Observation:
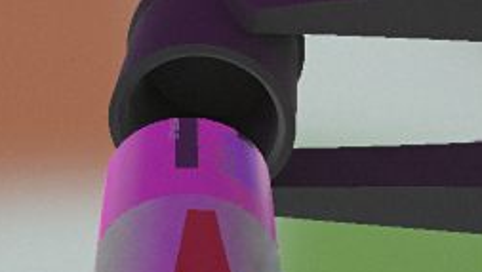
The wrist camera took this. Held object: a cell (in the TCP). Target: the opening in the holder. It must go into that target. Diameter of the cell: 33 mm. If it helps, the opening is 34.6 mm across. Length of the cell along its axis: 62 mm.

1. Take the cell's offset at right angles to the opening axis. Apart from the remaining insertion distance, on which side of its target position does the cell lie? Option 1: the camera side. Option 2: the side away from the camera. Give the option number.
1

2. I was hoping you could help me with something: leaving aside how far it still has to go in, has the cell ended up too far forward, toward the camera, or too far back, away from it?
forward

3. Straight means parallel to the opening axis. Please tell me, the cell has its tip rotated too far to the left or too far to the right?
Too far to the left.

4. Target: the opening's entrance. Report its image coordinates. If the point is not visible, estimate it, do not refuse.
[200, 126]

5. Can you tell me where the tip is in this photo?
[187, 185]

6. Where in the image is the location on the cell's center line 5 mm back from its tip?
[187, 200]

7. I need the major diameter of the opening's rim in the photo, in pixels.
154 px

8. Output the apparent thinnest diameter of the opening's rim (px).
127 px

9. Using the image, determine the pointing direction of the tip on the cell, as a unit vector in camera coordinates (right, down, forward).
[0.03, -0.49, 0.87]

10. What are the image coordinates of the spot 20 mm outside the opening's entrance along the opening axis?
[191, 179]

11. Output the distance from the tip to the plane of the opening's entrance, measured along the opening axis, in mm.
25.4 mm

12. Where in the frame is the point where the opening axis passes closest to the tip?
[188, 195]

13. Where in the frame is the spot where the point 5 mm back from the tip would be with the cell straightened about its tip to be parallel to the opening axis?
[184, 200]

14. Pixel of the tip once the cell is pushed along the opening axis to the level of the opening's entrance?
[200, 116]
